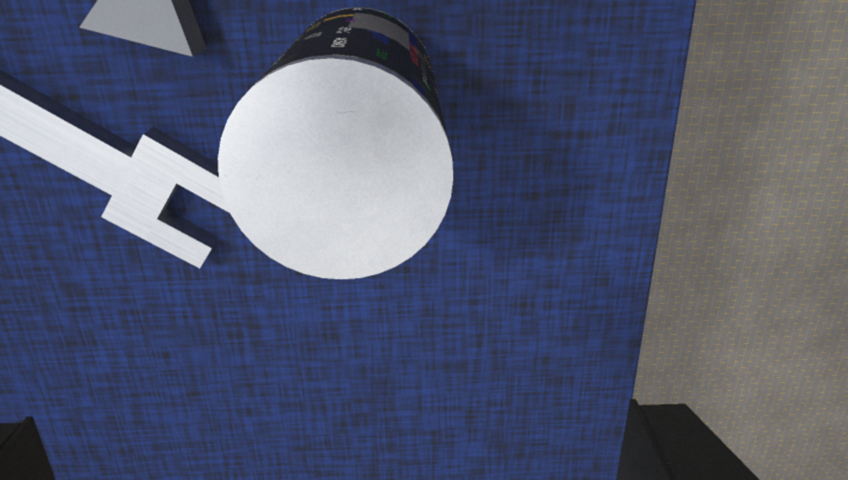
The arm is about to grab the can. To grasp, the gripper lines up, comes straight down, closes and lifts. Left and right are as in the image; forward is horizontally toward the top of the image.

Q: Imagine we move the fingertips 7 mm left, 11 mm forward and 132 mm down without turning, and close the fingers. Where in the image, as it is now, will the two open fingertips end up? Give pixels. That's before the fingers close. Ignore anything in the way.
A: [226, 119] and [476, 115]

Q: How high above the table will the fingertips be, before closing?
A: 93 mm

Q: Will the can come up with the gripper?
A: Yes.
